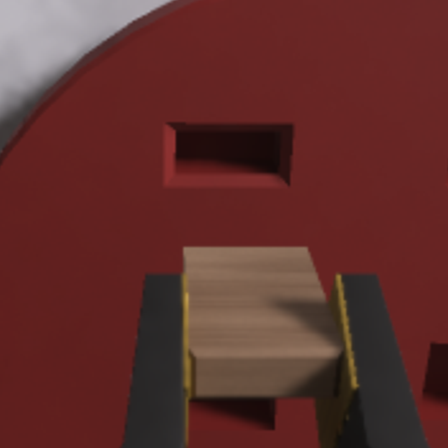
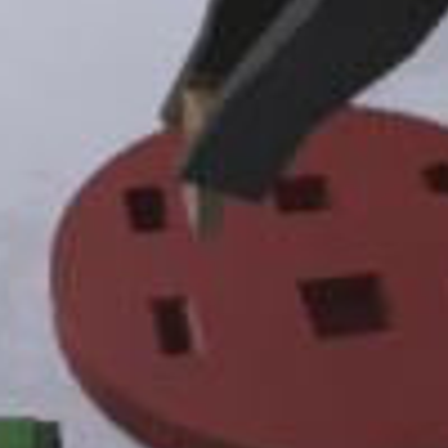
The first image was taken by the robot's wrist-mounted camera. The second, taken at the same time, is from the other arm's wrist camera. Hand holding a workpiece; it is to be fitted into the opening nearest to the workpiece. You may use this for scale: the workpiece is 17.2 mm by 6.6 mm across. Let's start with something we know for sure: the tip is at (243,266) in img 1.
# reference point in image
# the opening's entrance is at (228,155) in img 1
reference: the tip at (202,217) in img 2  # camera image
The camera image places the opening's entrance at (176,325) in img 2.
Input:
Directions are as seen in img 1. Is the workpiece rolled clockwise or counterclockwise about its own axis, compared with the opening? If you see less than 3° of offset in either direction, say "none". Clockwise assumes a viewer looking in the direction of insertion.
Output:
none
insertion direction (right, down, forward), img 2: [-0.03, 0.83, 0.55]
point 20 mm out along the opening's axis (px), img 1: (236,193)
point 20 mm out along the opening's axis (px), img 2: (176,263)
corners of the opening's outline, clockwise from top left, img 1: (175,133), (283,133), (280,177), (174,177)
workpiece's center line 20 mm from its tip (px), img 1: (256,332)
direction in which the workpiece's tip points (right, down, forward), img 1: [0.00, -0.47, 0.88]
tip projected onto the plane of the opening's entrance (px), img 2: (200,321)

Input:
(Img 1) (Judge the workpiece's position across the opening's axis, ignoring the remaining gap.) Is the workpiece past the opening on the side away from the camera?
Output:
Yes

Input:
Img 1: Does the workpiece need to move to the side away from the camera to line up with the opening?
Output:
No
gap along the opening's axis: 0.0332 m
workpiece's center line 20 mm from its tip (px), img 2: (204,147)
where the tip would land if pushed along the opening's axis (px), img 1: (228,190)
